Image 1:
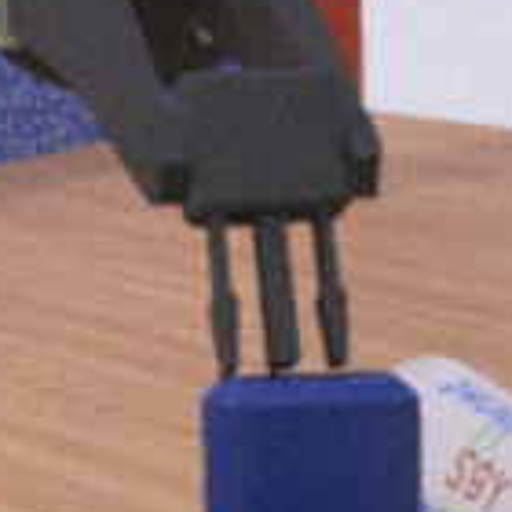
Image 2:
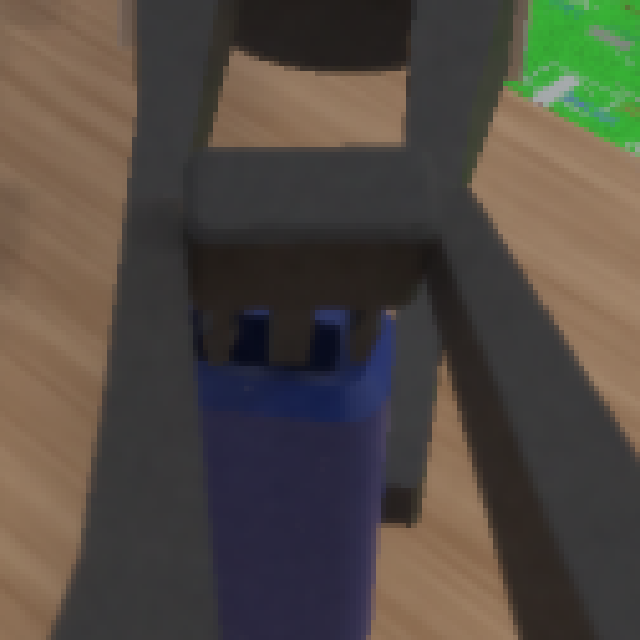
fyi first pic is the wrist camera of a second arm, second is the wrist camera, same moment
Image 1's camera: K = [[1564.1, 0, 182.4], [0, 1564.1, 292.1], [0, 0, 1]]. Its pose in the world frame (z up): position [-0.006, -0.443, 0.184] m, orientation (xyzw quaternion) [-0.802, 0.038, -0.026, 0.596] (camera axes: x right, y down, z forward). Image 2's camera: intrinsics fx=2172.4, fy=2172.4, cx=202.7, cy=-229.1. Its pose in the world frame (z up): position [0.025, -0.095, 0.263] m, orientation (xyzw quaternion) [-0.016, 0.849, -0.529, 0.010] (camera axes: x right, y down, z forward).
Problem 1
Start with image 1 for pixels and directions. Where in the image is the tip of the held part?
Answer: (284, 368)
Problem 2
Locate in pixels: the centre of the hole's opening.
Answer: (314, 376)
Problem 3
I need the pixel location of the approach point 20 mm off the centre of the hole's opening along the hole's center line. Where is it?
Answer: (310, 215)
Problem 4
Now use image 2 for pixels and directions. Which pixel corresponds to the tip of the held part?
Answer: (286, 337)
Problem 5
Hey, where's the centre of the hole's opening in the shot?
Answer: (249, 339)
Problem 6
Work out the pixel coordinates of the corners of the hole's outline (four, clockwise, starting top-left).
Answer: (164, 305), (342, 323), (337, 374), (155, 356)
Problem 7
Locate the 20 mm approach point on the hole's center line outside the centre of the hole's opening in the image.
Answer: (250, 211)
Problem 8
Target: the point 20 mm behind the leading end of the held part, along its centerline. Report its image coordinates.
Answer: (298, 266)
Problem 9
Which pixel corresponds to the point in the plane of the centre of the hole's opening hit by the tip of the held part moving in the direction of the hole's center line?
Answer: (286, 344)
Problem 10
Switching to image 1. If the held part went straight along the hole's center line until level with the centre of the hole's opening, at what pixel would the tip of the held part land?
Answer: (284, 376)
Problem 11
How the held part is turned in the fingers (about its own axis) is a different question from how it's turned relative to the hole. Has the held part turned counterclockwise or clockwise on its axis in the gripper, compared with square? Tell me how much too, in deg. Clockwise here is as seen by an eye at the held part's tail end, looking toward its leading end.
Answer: 1° clockwise
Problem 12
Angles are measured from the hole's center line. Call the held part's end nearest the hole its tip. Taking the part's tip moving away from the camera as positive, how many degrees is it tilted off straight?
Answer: -16°
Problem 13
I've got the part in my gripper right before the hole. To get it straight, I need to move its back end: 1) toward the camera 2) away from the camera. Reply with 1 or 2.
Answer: 1
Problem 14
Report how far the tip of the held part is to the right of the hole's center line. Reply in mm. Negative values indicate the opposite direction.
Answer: -4
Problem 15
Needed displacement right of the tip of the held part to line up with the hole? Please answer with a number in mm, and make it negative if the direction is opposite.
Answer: +4
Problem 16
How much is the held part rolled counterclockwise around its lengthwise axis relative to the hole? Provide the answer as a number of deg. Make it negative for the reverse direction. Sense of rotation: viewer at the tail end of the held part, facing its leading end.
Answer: +9
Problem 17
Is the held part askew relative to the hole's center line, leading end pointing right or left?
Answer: Right
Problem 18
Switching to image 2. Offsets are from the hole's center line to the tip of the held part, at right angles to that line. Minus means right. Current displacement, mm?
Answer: -4 mm
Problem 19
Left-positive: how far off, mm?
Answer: -4 mm
